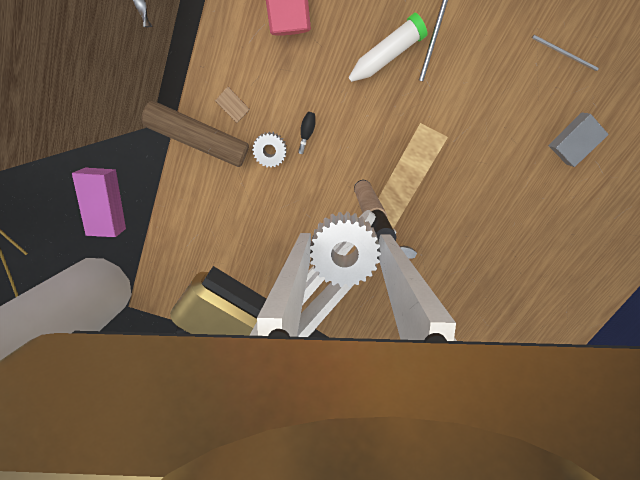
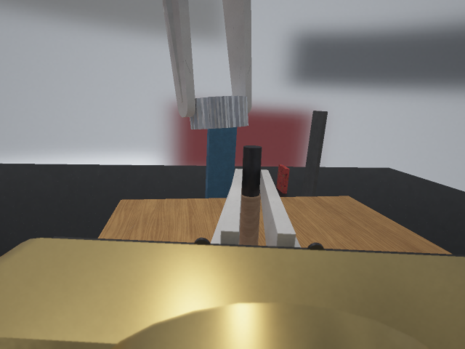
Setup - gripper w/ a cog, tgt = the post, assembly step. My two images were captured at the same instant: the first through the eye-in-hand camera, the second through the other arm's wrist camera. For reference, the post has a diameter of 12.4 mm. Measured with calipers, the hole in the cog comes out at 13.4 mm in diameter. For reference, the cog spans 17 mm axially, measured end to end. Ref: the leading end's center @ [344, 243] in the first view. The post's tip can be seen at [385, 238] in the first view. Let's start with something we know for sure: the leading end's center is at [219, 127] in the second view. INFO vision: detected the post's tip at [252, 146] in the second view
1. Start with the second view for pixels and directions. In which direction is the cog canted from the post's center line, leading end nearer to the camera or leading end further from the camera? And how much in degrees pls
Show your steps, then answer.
If it were straight, the cog would be seen about 86° from end-on
It's seen about 88° from end-on
Its tail end leans 88 - 86 = 2° further from the camera, so its leading end points nearer to the camera
Final answer: nearer, 2°
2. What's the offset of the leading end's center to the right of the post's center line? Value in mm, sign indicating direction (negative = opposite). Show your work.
Leading end at [219, 127], post at [252, 146]
Gap along the axis ≈ 12.9 mm
Pushed straight on, it lands at [219, 148]
Its miss has a component of 33.0 px to the left
Scale that way ≈ 1.56 px/mm
Offset = 33.0 / 1.56 = 21.2 mm
Final answer: -21.2
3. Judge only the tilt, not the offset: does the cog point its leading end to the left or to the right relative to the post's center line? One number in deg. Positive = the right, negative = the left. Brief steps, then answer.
Leading end at [219, 127]
10 mm back along its center line: [218, 110]
If it were straight, that would be at [220, 110]
The difference has a component of 1.5 px to the left
At about 1.68 px/mm, that's 1.5 / 1.68 = 0.9 mm
Its tail end leans asin(0.9 / 10) = 5° that way, so its leading end points to the right
Final answer: 5
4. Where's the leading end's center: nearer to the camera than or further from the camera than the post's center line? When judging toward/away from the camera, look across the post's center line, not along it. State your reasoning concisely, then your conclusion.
The second view: leading end at [219, 127], post at [252, 146]
The first view: leading end at [344, 243], post at [385, 238]
Let g be the gap along the axis, d the offset away from the second view's camera, and s the offset to the right in the second view
s ≈ -21.1 mm
In the second view it looks 10.9 mm out along the axis: 0.99 g + 0.14 d + 0.01 s = 10.9
In the first view it looks -20.6 mm across the axis (right is positive): 0.88 d + 0.47 s = -20.6
Solving: g = 12.9 mm, d = -12.1 mm
Final answer: nearer
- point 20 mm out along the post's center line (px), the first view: [392, 253]
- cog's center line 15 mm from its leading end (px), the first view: [344, 253]
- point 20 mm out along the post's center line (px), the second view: [254, 115]
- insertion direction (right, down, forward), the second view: [-0.03, 0.97, 0.25]
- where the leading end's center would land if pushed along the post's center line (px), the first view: [342, 234]
